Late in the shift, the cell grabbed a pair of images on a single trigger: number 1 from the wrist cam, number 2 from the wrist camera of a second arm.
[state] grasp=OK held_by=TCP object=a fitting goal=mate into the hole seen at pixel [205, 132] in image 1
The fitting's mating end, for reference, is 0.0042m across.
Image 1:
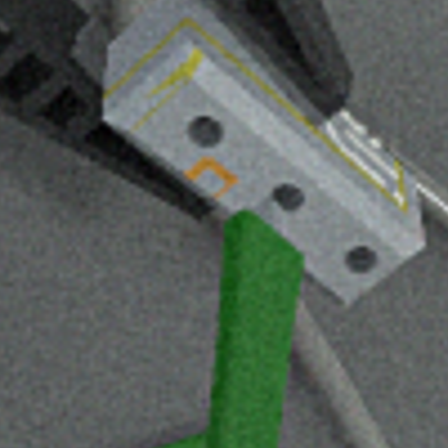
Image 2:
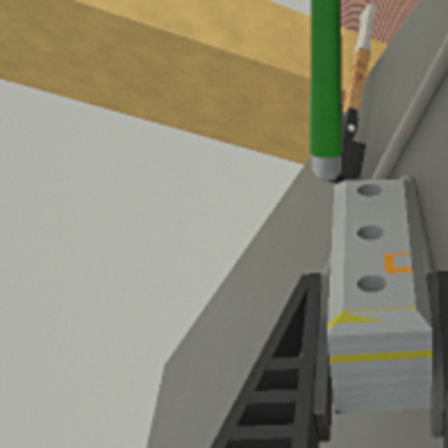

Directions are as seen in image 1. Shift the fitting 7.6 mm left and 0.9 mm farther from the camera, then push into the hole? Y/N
No. Tilt the fitting's rear end 6 degrees right, pivoting on its tip. Then make that move, and guide it straight in.
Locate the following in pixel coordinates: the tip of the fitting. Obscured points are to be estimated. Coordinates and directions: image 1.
(268, 210)
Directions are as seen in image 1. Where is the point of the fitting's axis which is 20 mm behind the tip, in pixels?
(256, 318)
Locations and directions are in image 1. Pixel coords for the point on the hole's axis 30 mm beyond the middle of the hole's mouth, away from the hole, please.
(206, 281)
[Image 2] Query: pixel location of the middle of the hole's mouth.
(371, 283)
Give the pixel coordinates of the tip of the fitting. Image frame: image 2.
(327, 174)
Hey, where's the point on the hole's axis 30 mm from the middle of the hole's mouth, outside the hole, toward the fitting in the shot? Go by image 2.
(363, 113)
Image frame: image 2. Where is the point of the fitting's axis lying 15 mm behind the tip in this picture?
(326, 84)
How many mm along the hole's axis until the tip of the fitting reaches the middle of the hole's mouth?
17.8 mm
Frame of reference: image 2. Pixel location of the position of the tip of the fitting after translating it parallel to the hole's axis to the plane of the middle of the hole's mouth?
(334, 268)
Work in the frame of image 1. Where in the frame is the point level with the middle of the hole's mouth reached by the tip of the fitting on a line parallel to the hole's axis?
(263, 126)
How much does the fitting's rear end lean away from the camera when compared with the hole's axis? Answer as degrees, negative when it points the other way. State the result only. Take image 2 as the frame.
-4
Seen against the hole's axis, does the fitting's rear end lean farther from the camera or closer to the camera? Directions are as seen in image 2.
closer
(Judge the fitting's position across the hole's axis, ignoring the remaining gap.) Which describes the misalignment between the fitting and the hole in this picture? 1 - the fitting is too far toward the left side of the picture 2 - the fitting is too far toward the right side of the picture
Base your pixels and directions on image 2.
1
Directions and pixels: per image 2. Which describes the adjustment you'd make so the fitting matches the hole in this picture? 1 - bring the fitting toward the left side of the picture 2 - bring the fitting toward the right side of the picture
2
